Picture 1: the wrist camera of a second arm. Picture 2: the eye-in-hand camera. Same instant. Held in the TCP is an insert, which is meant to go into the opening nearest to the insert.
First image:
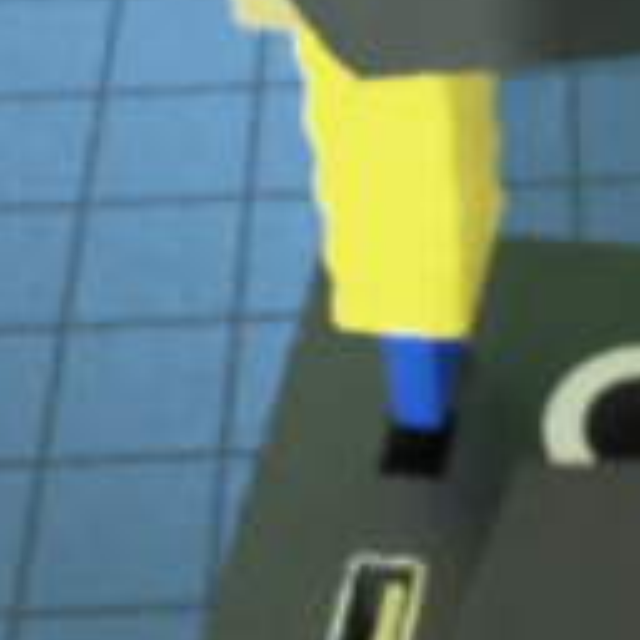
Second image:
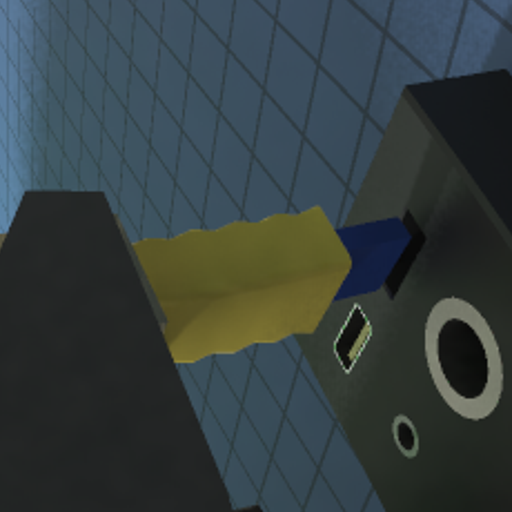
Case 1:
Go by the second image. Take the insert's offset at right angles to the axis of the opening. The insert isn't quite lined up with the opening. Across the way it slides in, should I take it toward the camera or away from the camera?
away
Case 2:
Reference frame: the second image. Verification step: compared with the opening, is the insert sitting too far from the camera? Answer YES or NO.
NO
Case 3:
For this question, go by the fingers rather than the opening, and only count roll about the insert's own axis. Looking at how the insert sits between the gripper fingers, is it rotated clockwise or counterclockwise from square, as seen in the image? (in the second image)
Clockwise
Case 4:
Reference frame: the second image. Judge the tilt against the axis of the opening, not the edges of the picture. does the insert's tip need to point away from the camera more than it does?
no
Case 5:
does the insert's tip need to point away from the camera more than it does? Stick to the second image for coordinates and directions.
no
